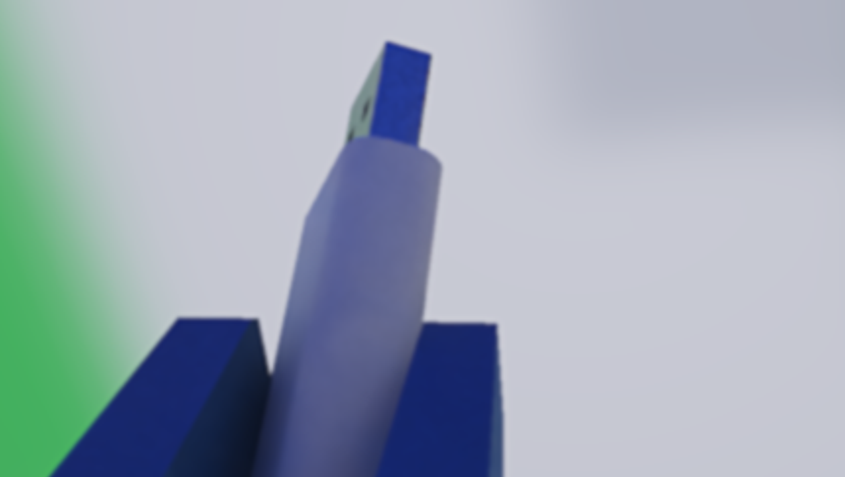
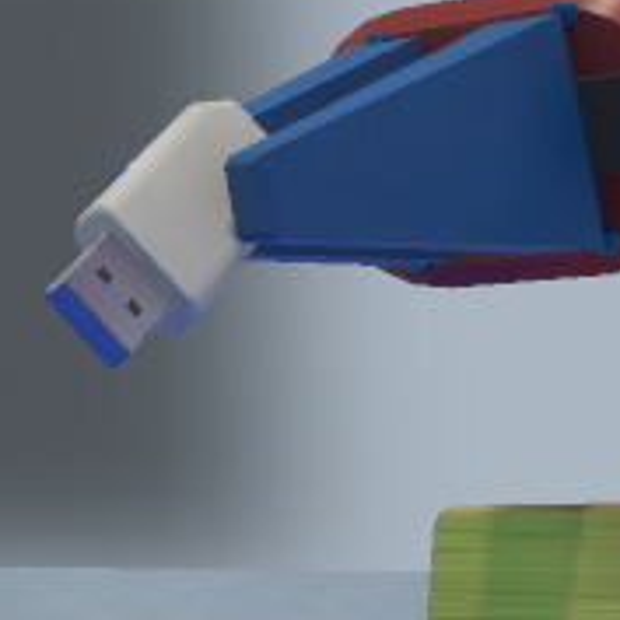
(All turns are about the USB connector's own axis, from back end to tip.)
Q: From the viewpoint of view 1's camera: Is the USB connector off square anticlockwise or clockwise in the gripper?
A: Clockwise
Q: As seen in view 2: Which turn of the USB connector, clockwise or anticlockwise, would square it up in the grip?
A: Clockwise
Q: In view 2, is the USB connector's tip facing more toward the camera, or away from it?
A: Toward
